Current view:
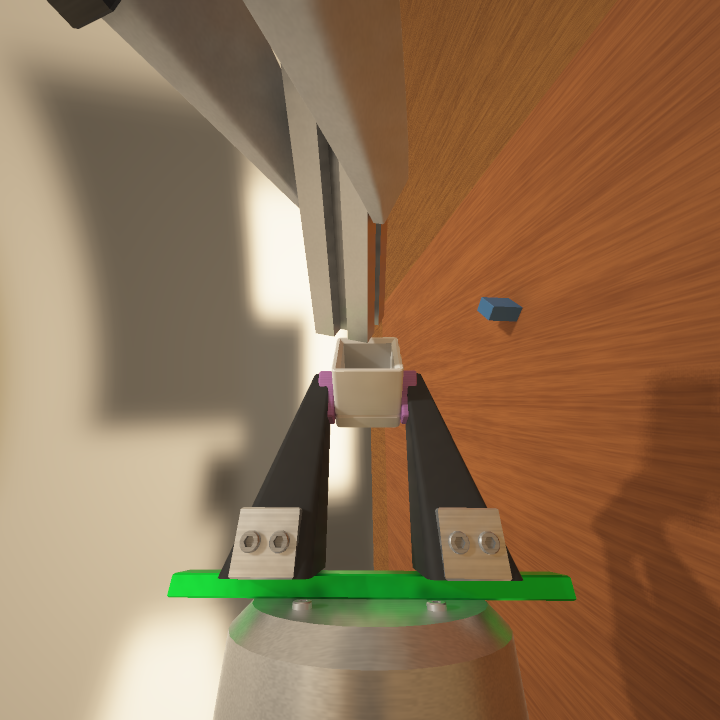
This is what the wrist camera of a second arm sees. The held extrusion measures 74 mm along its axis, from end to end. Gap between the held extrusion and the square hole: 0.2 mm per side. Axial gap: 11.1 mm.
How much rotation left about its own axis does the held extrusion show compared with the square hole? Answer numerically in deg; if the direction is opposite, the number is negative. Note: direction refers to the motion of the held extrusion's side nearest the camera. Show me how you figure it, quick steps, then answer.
Across its tip, its midline runs from [327, 320] to [376, 328]
Matched to the square hole, that would run from [324, 324] to [377, 324]
So it's rolled about 19° left
Answer: 19

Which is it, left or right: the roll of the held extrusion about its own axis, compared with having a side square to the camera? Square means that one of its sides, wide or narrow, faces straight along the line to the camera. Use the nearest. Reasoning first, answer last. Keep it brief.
Across its tip, its midline runs from [327, 320] to [376, 328]
Square to the camera, that would run from [324, 325] to [377, 323]
So it's rolled about 23° left
Answer: Left

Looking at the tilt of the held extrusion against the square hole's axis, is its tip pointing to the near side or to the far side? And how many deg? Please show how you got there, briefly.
If it were straight, the held extrusion would be seen about 65° from end-on
It's seen about 60° from end-on
Its rear end leans 65 - 60 = 5° to the near side, so its tip points to the far side
Answer: 5 degrees to the far side

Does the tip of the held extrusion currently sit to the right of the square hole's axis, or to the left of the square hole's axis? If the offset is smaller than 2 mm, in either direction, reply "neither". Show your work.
Tip at [351, 324], square hole at [367, 352]
Gap along the axis ≈ 11.1 mm
Pushed straight in, it lands at [352, 349]
Its miss has a component of 15.2 px left
Scale that way ≈ 2.52 px/mm
Offset = 15.2 / 2.52 = 6.0 mm
Answer: Left

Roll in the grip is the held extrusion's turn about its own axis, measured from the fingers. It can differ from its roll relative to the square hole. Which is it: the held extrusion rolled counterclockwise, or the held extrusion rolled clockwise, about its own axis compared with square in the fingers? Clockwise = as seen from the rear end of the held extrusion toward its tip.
Counterclockwise

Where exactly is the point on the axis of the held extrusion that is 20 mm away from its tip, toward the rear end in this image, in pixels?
[349, 272]

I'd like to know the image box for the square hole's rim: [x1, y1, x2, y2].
[339, 339, 395, 366]

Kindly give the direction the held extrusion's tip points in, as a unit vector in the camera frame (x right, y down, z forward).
[0.01, 0.78, 0.62]
